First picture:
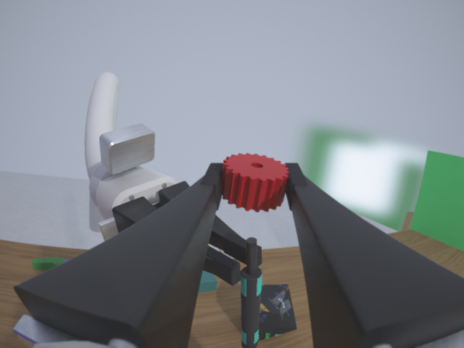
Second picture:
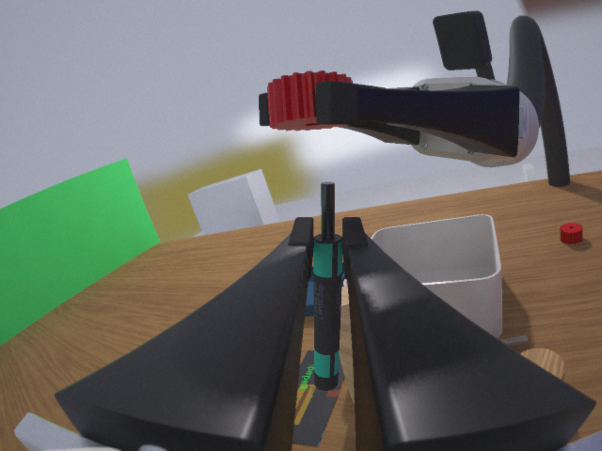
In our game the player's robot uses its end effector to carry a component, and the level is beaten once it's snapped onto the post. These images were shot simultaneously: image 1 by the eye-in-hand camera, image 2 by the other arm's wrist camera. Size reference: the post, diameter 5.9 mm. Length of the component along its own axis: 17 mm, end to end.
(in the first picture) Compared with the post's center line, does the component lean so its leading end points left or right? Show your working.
Leading end at [251, 194]
10 mm back along its center line: [254, 177]
If it were straight, that would be at [251, 176]
The difference has a component of 3.0 px right
At about 1.96 px/mm, that's 3.0 / 1.96 = 1.5 mm
Its tail end leans asin(1.5 / 10) = 9° that way, so its leading end points left
Answer: left
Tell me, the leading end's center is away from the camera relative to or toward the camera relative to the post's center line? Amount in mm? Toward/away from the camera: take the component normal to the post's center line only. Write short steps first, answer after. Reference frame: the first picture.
The first picture: leading end at [251, 194], post at [251, 240]
The second picture: leading end at [312, 124], post at [327, 183]
Let g be the gap along the axis, d the offset away from the first picture's camera, and s the offset to the right in the first picture
s ≈ 0.0 mm
In the first picture it looks 24.0 mm out along the axis: 0.81 g + 0.59 d = 24.0
In the second picture it looks 23.2 mm out along the axis: 0.98 g - 0.12 d + 0.14 s = 23.2
Solving: g = 24.5 mm, d = 7.0 mm
Answer: away, 7.0 mm
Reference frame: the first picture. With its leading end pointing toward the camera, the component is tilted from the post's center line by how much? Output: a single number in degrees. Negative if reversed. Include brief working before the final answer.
Leading end at [251, 194]
10 mm back along its center line: [254, 177]
If it were straight, that would be at [251, 176]
The difference has a component of 0.4 px toward the camera
At about 0.73 px/mm, that's 0.4 / 0.73 = 0.5 mm
Its tail end leans asin(0.5 / 10) = 3° that way, so its leading end points away from the camera
Answer: -3
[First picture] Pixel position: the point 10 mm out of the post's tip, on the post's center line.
[251, 225]
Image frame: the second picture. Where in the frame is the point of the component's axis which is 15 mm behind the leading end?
[310, 88]
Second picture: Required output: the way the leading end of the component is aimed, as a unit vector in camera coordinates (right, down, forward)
[0.07, 0.99, 0.15]
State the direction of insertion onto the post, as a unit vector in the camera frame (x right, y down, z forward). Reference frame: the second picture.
[0.03, 0.95, 0.30]
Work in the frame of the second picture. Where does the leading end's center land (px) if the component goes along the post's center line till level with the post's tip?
[314, 185]
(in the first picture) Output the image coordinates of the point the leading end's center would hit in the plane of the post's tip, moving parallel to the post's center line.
[251, 232]
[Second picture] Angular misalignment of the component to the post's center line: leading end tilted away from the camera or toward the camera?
toward
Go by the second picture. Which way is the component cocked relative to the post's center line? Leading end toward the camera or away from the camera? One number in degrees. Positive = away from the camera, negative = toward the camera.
-9
